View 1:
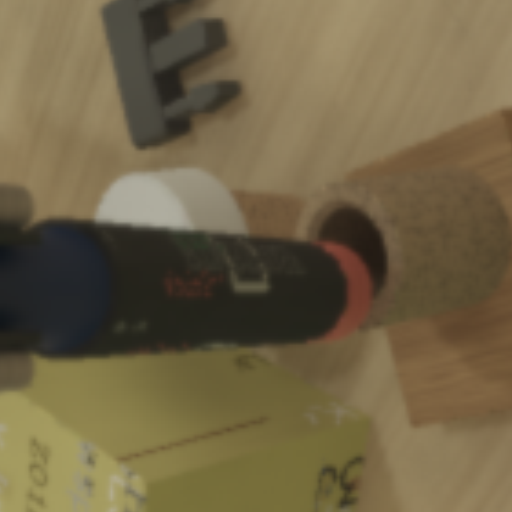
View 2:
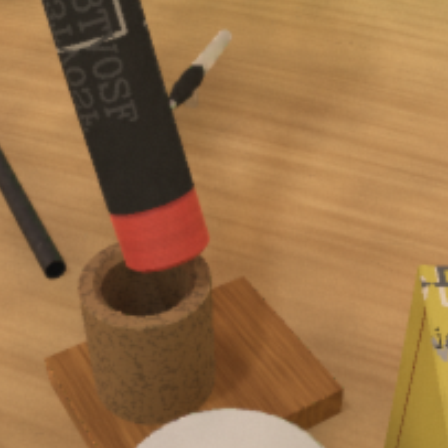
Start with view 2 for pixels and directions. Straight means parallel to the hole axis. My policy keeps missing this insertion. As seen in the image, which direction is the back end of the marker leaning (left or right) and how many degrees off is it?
Left, 12.4 degrees
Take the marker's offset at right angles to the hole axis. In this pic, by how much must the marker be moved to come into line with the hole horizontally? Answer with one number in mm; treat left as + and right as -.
+5.7 mm
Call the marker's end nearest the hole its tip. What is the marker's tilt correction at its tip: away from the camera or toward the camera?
The tip needs 22.1° away from the camera.
